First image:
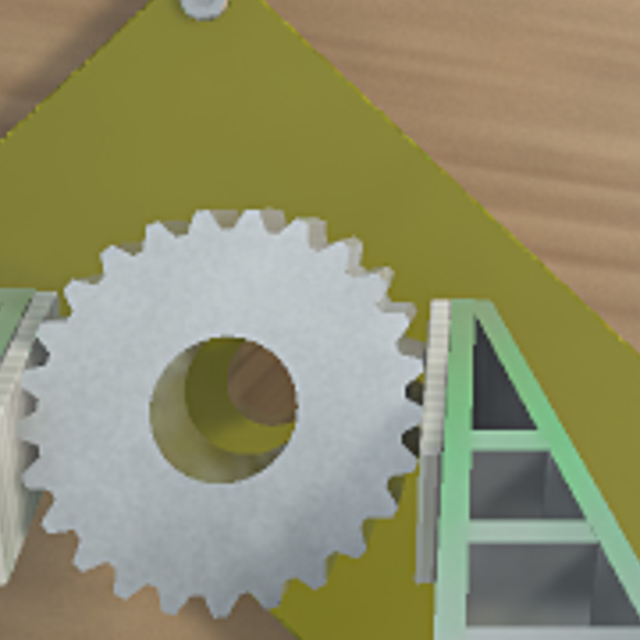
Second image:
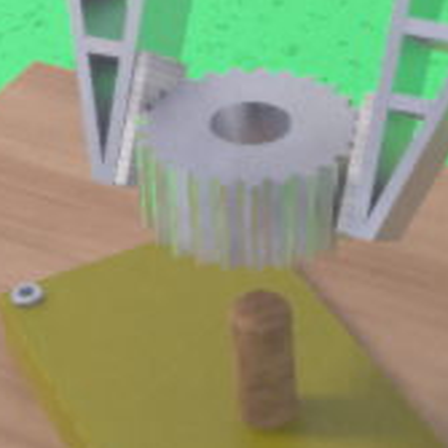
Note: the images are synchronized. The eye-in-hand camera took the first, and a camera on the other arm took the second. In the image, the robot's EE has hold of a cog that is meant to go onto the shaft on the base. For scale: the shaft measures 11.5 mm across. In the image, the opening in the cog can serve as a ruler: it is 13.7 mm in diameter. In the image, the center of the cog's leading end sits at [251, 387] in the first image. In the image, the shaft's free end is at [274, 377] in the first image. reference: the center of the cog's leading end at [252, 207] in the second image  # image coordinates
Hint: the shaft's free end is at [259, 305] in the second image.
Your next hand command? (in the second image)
Swing the cog's tail end 3.2° left and 2.4° towards the camera, pivoting on its leading end. Then slide it straight on.
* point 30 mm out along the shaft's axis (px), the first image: [242, 395]
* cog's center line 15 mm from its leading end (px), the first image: [226, 408]
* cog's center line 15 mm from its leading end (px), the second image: [250, 129]
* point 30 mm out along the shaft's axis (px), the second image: [248, 164]
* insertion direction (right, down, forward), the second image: [0.05, 0.70, 0.71]
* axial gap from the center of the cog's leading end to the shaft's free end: 21.6 mm
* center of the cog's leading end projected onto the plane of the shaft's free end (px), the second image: [259, 305]
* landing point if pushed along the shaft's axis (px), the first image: [273, 375]
